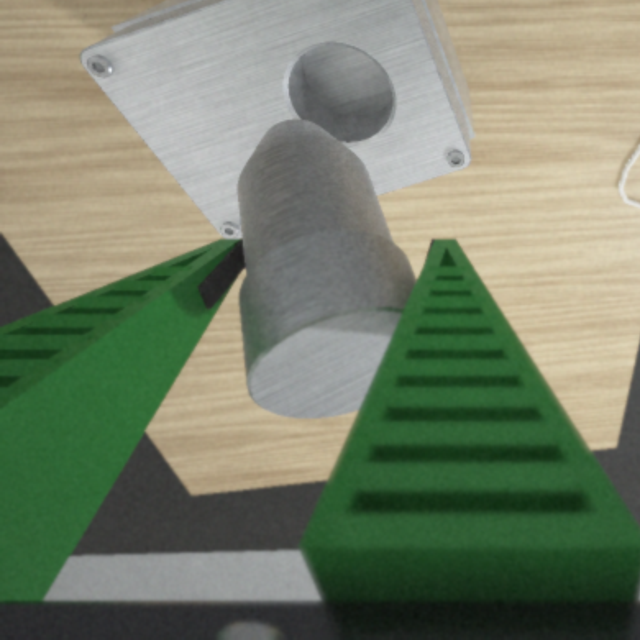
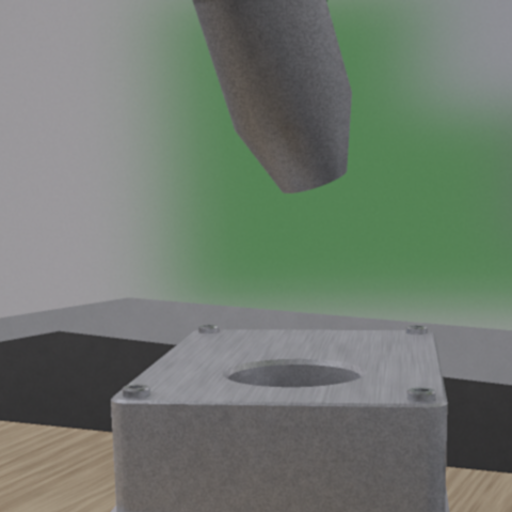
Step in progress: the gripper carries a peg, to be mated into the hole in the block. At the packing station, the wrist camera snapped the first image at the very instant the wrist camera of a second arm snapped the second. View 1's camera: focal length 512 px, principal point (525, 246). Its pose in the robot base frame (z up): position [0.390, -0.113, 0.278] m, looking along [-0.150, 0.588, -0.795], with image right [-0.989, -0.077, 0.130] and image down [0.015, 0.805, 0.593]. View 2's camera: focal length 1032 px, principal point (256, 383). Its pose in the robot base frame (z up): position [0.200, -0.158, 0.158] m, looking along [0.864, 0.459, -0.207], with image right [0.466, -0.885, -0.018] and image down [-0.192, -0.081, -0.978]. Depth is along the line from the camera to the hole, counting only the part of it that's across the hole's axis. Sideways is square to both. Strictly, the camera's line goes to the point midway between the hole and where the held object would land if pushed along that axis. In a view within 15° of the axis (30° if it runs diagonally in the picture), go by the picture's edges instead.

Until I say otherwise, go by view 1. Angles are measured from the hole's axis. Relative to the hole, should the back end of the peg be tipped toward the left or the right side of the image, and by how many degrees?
Toward the left side, 20 degrees
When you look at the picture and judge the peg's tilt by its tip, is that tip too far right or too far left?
The tip is too far left.
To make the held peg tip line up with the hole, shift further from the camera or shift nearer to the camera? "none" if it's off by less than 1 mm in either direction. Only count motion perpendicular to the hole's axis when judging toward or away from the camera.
Further
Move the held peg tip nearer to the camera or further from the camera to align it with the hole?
Further
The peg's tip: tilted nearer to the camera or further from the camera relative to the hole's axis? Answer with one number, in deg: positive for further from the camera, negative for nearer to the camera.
0
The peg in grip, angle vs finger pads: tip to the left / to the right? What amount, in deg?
Left, 24°
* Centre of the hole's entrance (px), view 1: (341, 97)
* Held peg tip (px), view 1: (297, 147)
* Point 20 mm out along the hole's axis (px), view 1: (330, 122)
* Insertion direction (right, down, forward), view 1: [-0.13, -0.59, 0.79]
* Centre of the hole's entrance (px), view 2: (294, 372)
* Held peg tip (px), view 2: (314, 180)
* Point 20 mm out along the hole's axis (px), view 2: (293, 291)
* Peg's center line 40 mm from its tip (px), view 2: (262, 10)
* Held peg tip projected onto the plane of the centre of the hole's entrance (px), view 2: (315, 371)
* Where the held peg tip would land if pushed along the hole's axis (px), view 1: (329, 84)
